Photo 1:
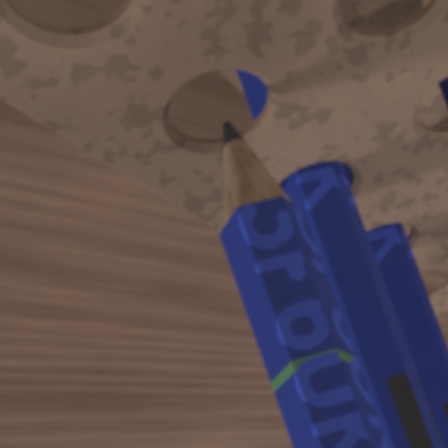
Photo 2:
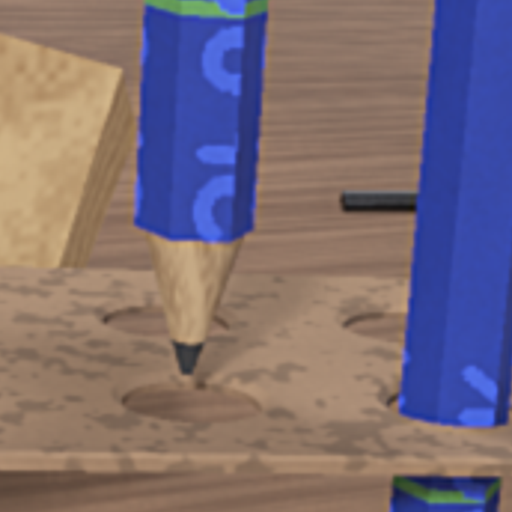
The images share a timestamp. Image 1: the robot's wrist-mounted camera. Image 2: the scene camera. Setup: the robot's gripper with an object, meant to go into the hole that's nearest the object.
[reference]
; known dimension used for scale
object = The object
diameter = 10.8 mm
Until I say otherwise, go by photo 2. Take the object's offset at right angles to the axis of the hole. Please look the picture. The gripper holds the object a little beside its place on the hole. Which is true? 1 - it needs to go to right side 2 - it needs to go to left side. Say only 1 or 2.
1
